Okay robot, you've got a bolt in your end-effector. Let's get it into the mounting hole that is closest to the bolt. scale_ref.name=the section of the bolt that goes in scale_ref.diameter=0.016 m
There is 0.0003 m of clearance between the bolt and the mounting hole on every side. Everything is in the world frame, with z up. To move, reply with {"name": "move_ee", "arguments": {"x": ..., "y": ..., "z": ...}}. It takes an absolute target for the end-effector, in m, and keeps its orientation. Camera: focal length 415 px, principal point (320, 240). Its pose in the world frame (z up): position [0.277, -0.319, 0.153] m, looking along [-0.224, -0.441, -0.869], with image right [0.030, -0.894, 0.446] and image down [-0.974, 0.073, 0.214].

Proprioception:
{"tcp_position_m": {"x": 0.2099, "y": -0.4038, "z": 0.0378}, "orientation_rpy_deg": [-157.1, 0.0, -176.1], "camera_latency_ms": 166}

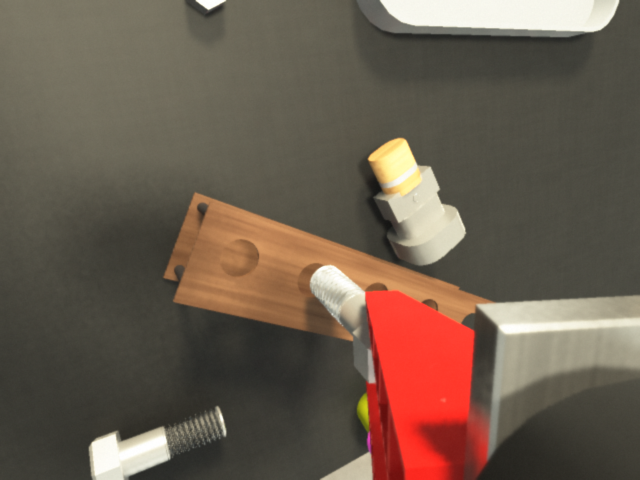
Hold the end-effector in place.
{"name": "move_ee", "arguments": {"x": 0.2099, "y": -0.4038, "z": 0.0378}}
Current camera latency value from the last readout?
166 ms
